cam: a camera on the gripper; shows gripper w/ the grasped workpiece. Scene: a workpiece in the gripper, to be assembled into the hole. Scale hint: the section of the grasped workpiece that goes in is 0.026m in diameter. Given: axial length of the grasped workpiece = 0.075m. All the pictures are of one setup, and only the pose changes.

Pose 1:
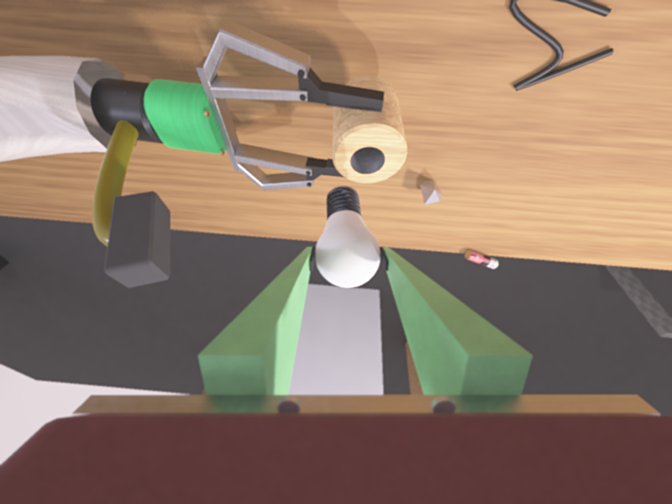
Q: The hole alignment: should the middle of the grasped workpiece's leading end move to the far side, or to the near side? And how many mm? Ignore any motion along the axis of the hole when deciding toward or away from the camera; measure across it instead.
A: near side, 16.0 mm
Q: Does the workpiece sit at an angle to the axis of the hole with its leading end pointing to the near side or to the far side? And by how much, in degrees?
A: far side, 4°
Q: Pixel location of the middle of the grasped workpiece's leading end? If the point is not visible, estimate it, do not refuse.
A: [342, 197]
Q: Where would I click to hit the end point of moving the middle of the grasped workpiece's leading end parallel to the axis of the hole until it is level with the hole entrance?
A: [342, 178]

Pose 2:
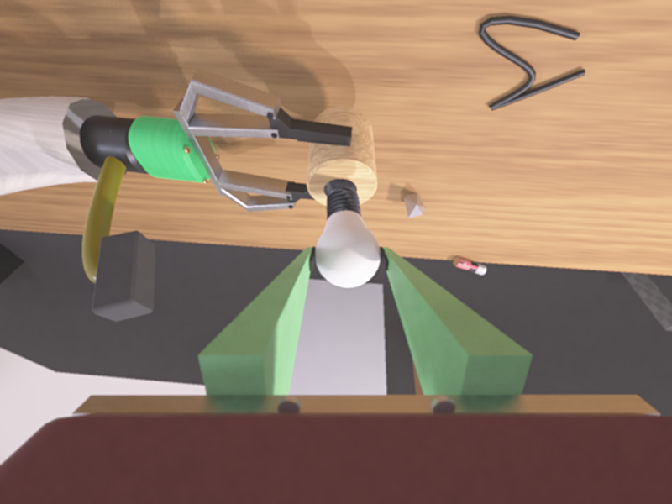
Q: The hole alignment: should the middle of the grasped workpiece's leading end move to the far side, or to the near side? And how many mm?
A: far side, 1.4 mm
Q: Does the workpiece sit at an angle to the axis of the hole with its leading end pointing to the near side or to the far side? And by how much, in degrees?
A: far side, 7°
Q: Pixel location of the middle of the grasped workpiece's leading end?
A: [342, 198]
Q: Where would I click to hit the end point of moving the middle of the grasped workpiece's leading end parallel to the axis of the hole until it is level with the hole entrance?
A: [342, 189]

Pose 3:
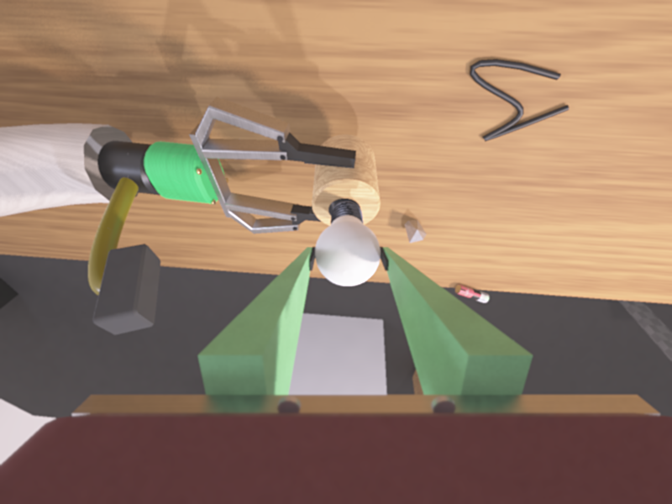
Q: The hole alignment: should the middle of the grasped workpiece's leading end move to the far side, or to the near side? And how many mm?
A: near side, 0.8 mm
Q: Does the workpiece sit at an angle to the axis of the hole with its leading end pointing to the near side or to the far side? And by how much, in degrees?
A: far side, 17°
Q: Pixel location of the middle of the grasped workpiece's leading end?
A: [346, 214]
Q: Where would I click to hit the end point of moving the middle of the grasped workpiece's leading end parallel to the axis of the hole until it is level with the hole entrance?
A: [346, 210]

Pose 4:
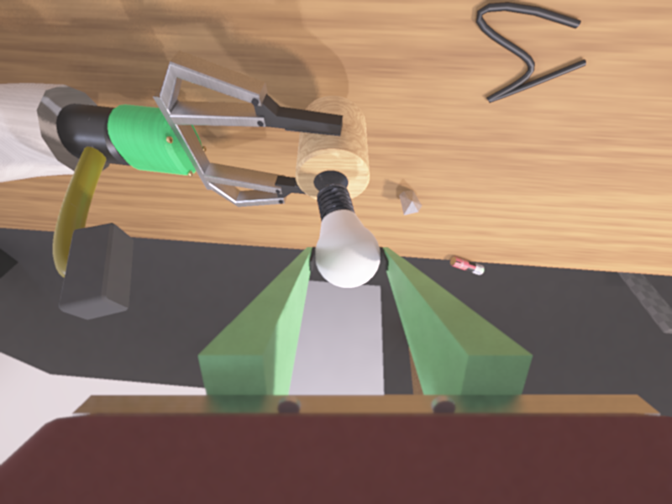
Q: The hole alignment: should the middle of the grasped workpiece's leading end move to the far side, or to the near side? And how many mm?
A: near side, 5.0 mm
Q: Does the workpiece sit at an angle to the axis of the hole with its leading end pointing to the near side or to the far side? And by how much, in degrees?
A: far side, 2°
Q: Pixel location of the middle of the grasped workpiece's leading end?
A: [332, 195]
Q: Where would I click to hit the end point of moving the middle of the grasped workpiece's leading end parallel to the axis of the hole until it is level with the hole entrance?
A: [332, 187]
